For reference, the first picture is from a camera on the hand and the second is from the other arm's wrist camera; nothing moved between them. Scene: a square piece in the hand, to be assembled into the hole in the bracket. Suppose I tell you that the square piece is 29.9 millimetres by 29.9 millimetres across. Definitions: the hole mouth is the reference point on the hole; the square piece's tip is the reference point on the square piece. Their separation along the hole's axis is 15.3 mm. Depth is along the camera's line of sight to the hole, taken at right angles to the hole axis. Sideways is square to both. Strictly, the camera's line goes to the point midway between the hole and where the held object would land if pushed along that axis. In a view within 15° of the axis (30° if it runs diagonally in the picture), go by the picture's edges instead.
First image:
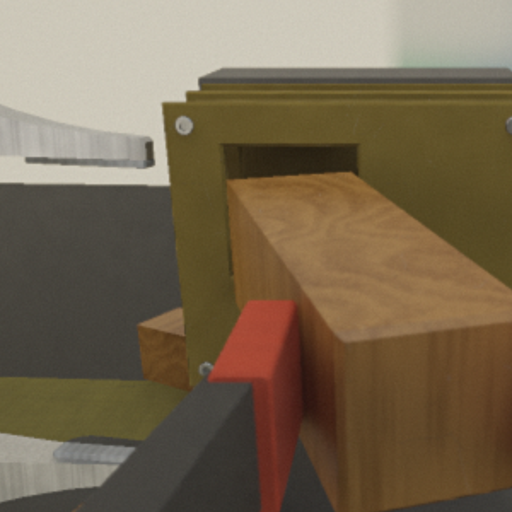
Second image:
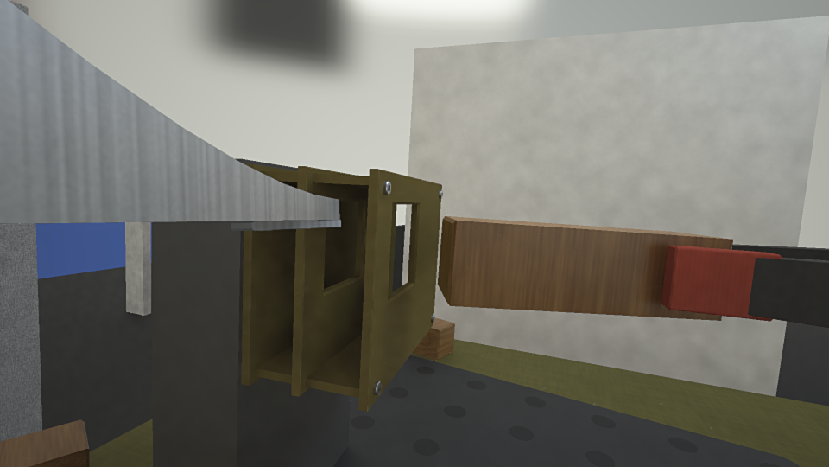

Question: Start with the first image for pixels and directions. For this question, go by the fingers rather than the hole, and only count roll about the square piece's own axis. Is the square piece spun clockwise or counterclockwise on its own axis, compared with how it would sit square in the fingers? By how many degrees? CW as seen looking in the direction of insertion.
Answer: Clockwise, 0.1°

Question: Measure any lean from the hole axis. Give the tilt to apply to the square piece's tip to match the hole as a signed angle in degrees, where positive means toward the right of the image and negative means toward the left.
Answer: +17.0°

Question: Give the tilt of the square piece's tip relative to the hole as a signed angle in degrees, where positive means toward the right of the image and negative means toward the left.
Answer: -17.0°

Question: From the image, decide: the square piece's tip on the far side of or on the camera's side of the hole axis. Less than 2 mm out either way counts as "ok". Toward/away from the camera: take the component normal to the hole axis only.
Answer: ok

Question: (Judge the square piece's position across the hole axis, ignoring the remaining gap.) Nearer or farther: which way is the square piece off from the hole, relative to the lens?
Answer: Farther

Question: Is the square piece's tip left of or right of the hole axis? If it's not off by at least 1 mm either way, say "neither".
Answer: Right

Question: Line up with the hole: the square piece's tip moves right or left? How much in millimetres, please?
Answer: Left, 2.1 mm
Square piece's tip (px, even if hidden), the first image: [291, 235]
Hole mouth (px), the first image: [293, 213]
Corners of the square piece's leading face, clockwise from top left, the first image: [231, 183], [344, 176], [347, 283], [239, 294]
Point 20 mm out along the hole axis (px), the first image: [283, 232]
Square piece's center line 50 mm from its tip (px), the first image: [345, 301]
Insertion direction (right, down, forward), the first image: [0.00, -0.37, 0.93]
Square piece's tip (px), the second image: [444, 256]
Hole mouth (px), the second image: [405, 248]
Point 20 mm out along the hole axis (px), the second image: [456, 253]
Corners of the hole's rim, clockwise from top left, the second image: [393, 204], [419, 204], [414, 283], [388, 301]
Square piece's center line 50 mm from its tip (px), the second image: [571, 264]
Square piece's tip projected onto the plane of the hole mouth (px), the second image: [406, 253]
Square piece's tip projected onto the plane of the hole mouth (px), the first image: [299, 220]

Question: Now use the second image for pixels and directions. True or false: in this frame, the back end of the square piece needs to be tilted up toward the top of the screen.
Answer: False

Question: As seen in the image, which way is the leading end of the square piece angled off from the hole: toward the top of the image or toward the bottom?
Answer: bottom

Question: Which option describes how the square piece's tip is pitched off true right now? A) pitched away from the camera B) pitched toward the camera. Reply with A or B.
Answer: B
